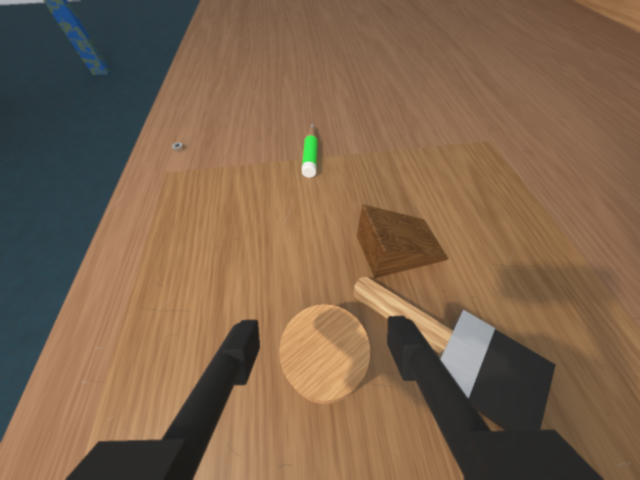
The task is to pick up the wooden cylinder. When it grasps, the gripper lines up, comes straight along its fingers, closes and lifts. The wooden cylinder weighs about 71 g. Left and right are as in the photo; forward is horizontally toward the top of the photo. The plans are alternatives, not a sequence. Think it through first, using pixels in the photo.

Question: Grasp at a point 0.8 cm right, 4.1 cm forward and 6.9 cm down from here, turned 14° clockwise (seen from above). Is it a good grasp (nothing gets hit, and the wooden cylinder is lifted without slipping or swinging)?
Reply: Open fingertips: (294, 296) and (373, 313)
Their height above the table: 2.8 cm
Way in: clear.
The fingers overlap it by 2.1 cm from their tips.
They meet a corner or a slope.
That's too steep for friction to hold.
Answer: No

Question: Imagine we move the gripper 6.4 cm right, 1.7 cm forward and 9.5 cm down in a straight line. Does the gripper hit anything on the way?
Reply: Path of the gripper's tip: (323, 332) to (400, 343)
Height above the table: 9.8 cm to 0.2 cm
After 6.7 cm, a finger hits the wooden cylinder at (320, 351).
Answer: Yes
